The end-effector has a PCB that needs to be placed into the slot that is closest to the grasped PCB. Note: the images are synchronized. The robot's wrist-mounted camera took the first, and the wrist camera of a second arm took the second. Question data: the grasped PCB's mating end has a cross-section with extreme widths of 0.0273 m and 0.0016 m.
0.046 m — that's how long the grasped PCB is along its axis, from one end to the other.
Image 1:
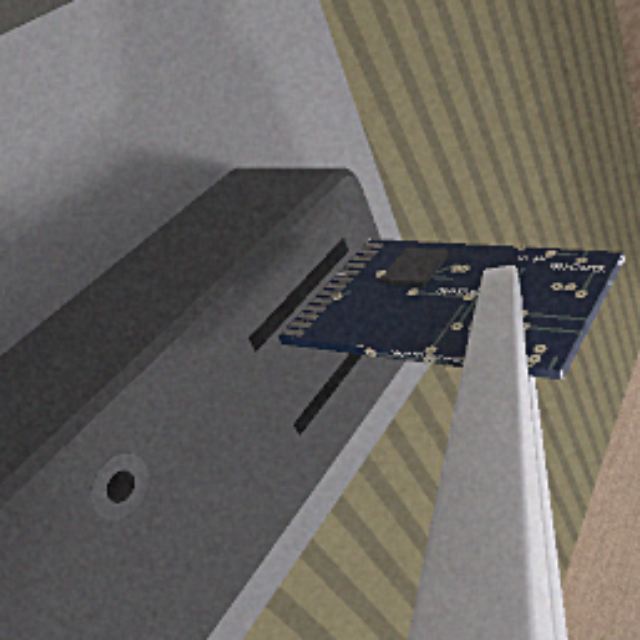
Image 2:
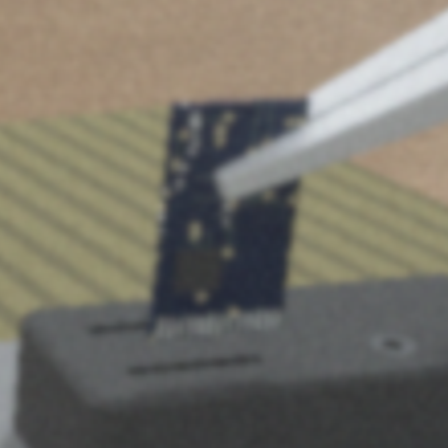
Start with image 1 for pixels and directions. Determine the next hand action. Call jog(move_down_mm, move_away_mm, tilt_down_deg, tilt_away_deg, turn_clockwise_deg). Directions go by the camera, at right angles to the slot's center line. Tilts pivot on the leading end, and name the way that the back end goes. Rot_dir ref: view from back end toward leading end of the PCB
jog(0.9, 3.2, 0, 0, -1)
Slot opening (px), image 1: x=302, y=291
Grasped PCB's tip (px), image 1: x=327, y=287
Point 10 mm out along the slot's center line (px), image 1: x=350, y=295
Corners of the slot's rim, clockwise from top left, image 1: x=343, y=237, x=349, y=250, x=255, y=352, x=248, y=338
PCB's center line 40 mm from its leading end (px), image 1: x=557, y=307
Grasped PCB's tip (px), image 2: x=214, y=333
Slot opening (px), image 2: x=195, y=365
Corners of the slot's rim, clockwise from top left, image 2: x=123, y=368, x=258, y=355, x=265, y=361, x=129, y=375
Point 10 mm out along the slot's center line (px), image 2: x=200, y=317
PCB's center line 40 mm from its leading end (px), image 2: x=238, y=130
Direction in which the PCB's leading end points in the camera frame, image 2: [-0.04, 0.93, 0.36]
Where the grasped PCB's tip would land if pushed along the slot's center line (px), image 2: x=210, y=370
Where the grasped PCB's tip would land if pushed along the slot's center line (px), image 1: x=290, y=284
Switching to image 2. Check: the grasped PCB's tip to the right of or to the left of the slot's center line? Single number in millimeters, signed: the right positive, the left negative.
+2.9
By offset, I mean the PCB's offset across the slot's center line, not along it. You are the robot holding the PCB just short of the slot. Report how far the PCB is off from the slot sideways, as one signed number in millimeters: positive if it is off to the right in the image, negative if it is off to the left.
+2.9 mm
